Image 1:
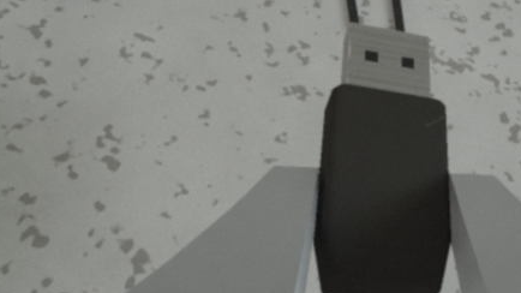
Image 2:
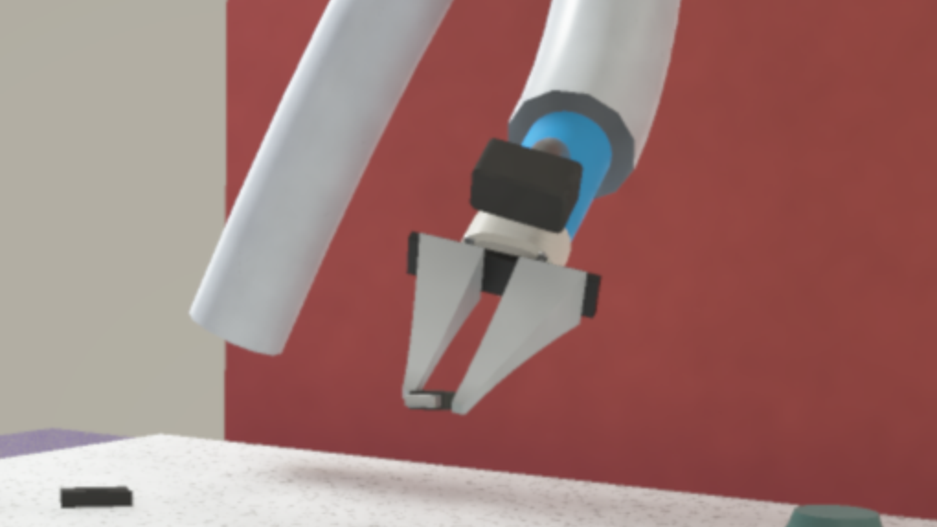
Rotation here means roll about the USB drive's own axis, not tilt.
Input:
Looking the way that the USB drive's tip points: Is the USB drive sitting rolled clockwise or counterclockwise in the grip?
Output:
Clockwise

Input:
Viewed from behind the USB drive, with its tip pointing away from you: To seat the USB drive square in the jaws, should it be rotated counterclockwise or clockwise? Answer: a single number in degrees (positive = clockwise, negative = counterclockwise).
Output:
-12

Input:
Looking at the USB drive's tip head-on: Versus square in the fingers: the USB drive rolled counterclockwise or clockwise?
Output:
Counterclockwise
